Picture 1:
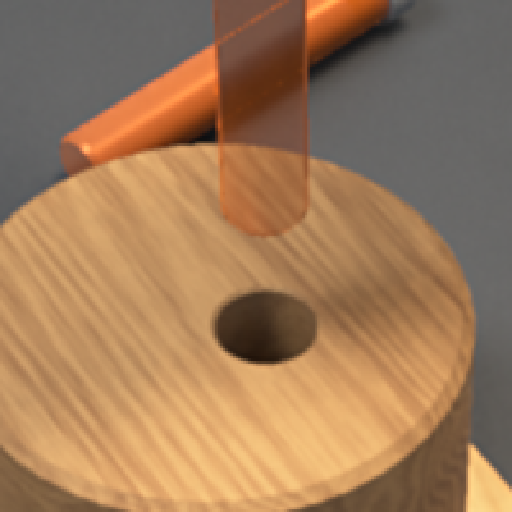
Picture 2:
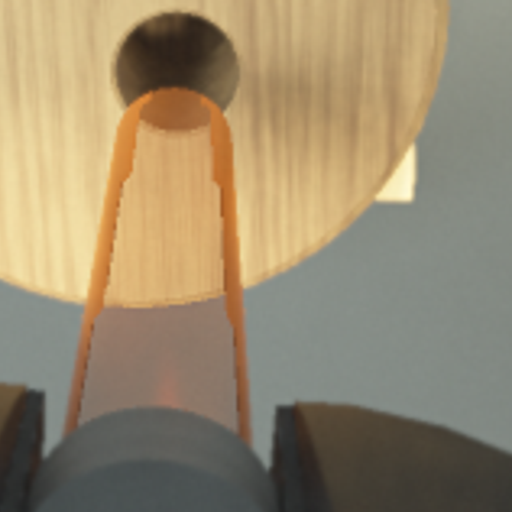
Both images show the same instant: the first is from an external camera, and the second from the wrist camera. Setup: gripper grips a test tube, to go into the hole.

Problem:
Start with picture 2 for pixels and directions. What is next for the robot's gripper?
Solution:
It's lined up and straight, so slide it straight in.
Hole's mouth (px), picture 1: (265, 324)
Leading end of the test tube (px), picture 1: (264, 209)
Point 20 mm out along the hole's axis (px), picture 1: (263, 229)
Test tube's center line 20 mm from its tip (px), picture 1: (262, 106)
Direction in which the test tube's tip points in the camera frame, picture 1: [0.11, 0.72, 0.68]
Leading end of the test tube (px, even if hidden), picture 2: (173, 141)
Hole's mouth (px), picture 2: (177, 74)
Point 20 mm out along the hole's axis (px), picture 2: (173, 124)
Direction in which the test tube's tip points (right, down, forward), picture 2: [0.02, -0.36, 0.93]
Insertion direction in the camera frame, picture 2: [0.02, -0.36, 0.93]
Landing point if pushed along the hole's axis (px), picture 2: (177, 77)
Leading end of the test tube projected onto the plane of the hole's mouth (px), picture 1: (267, 325)

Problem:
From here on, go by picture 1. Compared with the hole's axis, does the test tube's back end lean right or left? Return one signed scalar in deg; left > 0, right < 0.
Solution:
0

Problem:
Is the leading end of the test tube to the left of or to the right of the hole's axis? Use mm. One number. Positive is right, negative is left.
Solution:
+0.3

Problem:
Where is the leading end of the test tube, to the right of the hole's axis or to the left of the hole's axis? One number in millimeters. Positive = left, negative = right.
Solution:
-0.3
